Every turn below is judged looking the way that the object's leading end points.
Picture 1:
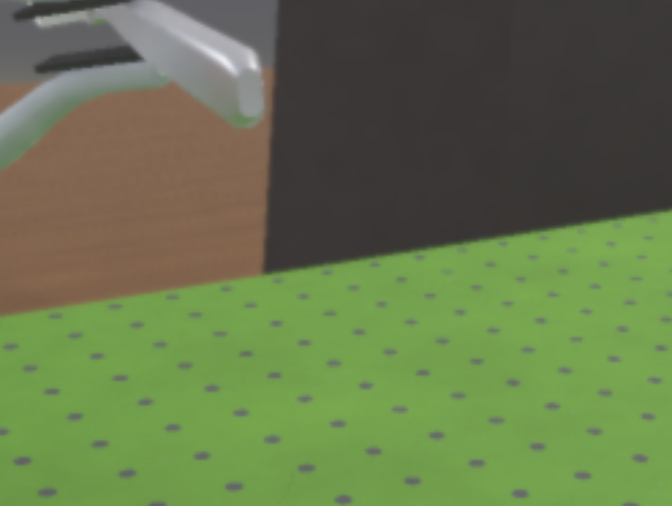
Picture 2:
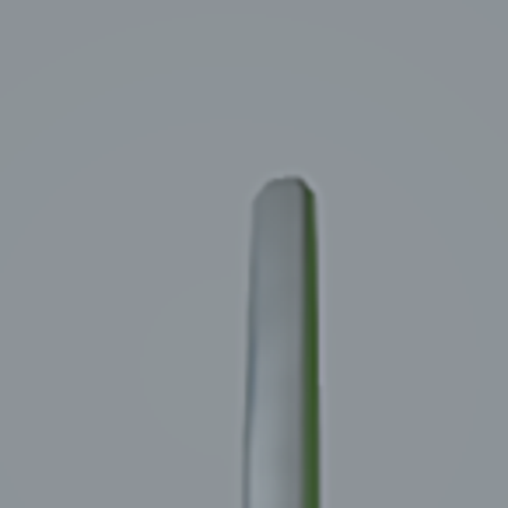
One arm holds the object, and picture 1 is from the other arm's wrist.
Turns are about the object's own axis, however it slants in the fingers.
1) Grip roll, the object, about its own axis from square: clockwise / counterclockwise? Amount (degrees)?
counterclockwise, 14°
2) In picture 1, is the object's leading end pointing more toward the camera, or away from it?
toward
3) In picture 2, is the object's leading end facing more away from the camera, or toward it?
away
